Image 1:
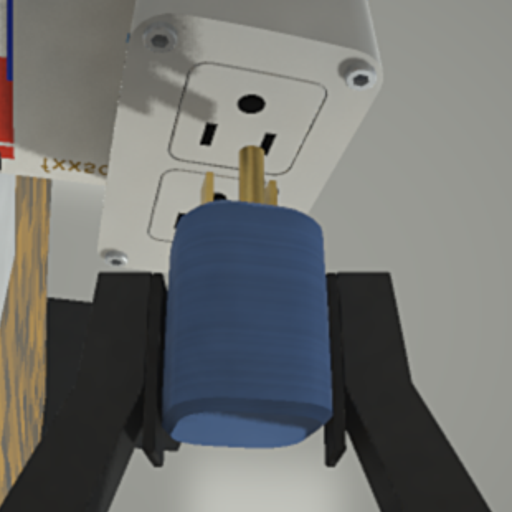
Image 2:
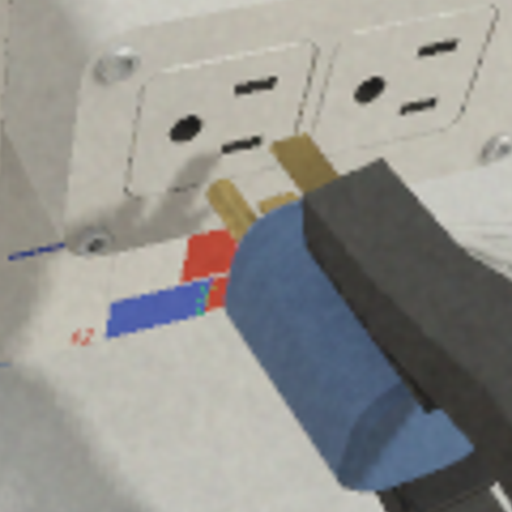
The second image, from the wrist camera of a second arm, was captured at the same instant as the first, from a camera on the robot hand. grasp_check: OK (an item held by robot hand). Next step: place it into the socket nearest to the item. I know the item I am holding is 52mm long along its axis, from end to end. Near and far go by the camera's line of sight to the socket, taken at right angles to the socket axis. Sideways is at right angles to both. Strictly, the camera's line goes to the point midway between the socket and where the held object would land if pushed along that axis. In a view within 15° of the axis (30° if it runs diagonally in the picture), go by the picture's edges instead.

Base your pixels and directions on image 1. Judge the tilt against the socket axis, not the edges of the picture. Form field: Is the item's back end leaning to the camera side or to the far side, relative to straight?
The back end leans 3.4° to the far side.

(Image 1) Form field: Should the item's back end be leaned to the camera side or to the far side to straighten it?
The back end should be leaned 3.4° to the camera side.
